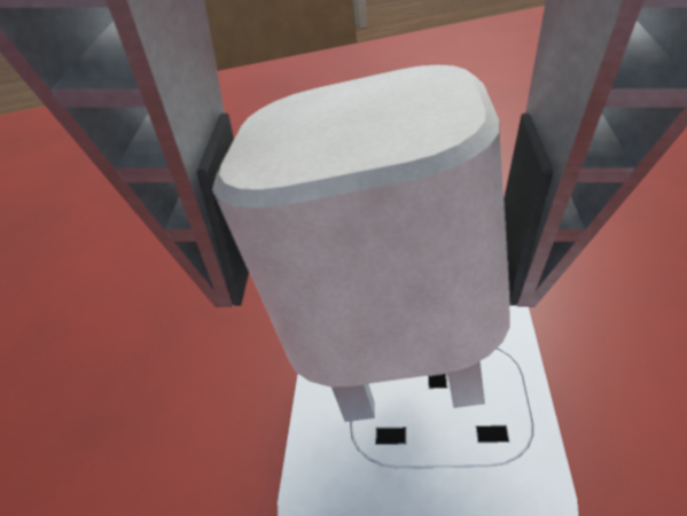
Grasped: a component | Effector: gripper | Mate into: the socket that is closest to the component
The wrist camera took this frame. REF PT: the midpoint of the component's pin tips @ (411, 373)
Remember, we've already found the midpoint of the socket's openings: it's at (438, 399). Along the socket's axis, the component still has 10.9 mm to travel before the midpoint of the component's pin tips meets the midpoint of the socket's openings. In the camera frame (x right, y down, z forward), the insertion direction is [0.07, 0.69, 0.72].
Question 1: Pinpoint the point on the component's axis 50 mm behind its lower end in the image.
(358, 152)

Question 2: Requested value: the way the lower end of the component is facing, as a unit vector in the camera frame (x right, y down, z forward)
[0.21, 0.73, 0.65]

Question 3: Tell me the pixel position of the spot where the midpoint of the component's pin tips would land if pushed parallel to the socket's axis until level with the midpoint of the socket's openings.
(412, 404)

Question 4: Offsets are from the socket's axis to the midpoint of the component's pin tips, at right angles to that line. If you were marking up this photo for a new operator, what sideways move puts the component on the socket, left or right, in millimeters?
Right, 6 mm

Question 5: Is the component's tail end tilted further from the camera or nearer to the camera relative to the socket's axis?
Further

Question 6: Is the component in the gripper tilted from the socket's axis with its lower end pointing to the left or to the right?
Right

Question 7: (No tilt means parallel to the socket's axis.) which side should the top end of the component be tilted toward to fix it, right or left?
right

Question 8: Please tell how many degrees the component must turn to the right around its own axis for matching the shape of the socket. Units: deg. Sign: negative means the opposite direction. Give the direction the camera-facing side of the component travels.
-1

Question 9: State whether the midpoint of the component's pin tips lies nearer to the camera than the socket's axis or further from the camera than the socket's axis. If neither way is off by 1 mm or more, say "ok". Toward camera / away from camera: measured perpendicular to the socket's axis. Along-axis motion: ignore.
Nearer

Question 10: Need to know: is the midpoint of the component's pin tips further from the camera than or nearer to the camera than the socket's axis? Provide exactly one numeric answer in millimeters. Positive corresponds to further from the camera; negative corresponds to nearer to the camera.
-1

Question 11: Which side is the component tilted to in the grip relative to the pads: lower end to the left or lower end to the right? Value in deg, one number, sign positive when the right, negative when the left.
12
